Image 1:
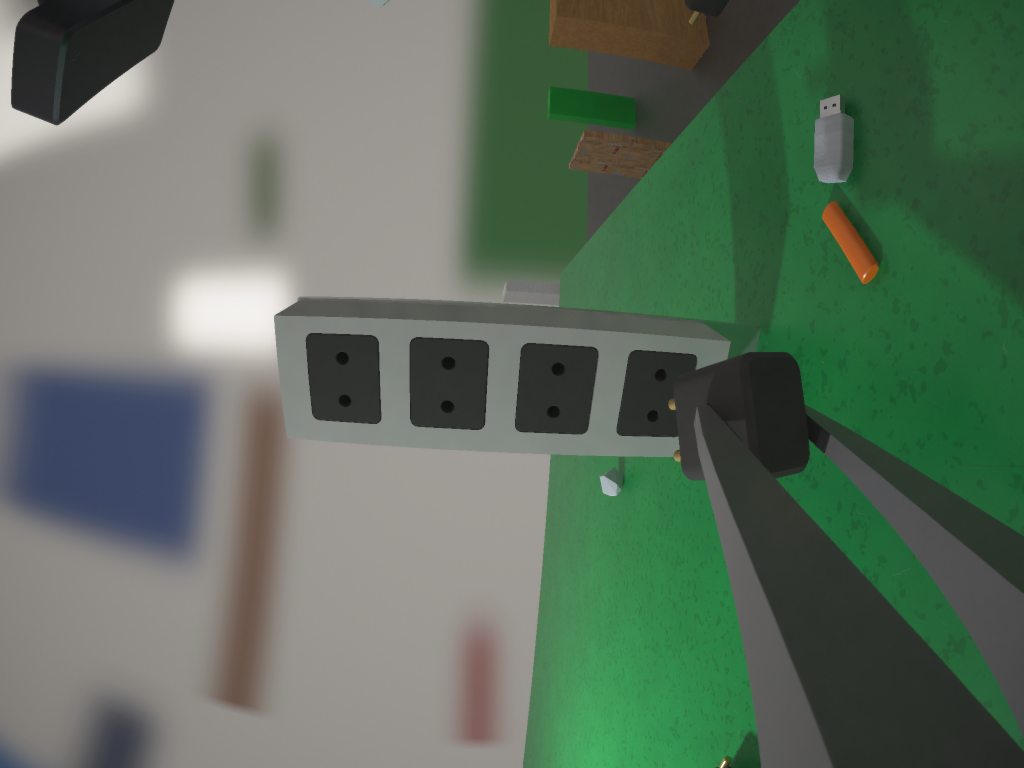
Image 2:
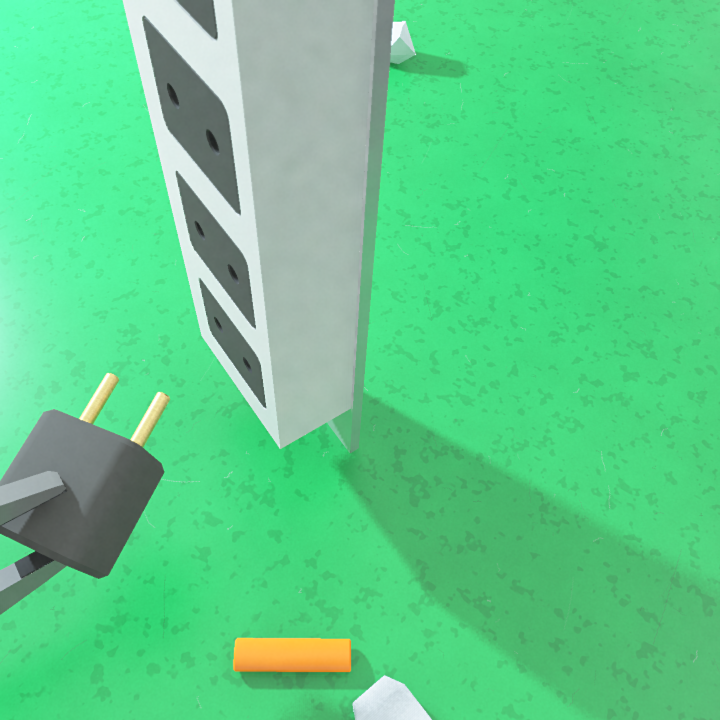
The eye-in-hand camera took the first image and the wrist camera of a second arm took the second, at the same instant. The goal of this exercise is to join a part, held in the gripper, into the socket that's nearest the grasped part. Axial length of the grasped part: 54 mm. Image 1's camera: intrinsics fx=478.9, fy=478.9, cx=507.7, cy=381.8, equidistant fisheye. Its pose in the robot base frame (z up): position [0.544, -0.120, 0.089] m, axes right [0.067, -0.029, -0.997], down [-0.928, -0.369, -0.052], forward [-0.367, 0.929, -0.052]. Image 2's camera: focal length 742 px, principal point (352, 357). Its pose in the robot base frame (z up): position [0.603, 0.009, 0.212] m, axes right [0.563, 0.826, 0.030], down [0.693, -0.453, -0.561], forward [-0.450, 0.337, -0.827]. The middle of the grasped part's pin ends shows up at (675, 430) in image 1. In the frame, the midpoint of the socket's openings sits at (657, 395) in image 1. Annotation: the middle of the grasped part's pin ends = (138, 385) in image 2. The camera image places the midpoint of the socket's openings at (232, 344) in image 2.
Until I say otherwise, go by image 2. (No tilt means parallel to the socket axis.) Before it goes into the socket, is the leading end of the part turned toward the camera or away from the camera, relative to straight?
away
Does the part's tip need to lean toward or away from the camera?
It needs to lean toward the camera.
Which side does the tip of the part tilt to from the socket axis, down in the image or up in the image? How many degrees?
Up, 33 degrees
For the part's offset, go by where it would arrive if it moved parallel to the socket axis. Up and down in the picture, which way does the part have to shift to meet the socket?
Down
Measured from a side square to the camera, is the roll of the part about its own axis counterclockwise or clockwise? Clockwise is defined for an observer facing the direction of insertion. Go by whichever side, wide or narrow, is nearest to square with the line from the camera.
Counterclockwise
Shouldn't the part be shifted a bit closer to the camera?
No
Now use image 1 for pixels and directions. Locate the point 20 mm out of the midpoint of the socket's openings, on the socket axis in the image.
(672, 416)
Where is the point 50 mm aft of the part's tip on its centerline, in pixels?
(771, 414)
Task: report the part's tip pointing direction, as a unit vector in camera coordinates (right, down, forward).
[-0.25, 0.17, 0.95]
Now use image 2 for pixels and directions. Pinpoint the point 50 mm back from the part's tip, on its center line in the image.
(49, 538)
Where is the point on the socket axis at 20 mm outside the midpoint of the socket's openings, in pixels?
(176, 373)
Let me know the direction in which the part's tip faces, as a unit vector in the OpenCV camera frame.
[0.40, -0.84, 0.36]
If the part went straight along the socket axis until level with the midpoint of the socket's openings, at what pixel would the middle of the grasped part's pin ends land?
(231, 338)
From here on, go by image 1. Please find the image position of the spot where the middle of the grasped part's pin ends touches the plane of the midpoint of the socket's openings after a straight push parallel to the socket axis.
(649, 395)
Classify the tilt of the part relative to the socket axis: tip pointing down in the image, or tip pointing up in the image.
Down
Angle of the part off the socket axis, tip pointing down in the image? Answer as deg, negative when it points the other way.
31
